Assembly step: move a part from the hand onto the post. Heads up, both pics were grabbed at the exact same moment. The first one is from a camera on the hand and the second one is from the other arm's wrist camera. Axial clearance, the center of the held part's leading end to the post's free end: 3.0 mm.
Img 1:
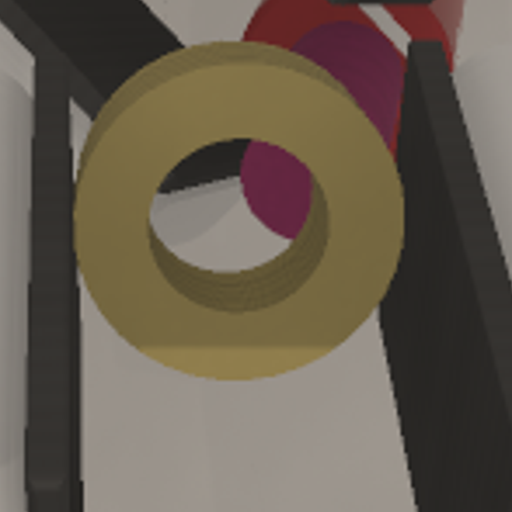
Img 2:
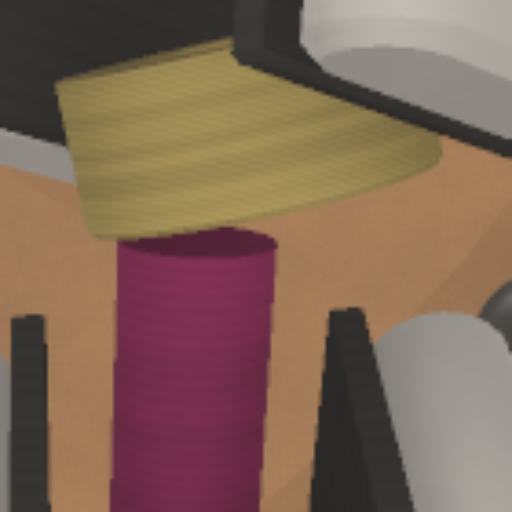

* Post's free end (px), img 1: (310, 179)
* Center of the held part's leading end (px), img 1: (228, 192)
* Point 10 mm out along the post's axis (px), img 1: (289, 243)
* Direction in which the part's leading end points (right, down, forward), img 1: [0.01, -0.34, 0.94]
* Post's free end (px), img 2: (197, 240)
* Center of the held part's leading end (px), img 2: (262, 196)
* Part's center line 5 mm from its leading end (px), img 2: (243, 95)
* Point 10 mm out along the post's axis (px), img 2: (206, 41)
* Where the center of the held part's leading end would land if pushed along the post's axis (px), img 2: (258, 255)
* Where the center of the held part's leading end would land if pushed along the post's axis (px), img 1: (236, 174)
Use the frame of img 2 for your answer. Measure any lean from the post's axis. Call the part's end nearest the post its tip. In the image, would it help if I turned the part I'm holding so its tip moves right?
No
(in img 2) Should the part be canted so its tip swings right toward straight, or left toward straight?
Left
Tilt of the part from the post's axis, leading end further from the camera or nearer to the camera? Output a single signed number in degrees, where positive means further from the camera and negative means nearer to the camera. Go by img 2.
-4
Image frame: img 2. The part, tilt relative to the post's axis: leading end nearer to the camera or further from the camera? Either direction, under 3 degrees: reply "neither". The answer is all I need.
Nearer
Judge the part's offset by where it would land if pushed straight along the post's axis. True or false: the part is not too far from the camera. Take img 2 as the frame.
True
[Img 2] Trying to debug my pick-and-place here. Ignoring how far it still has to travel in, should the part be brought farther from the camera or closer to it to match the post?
Farther
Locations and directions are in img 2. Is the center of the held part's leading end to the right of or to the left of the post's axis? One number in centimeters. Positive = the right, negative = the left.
0.3
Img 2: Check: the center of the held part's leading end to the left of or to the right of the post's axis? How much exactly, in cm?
0.3 cm right
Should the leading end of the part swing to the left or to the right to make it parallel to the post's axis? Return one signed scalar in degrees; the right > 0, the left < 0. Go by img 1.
10
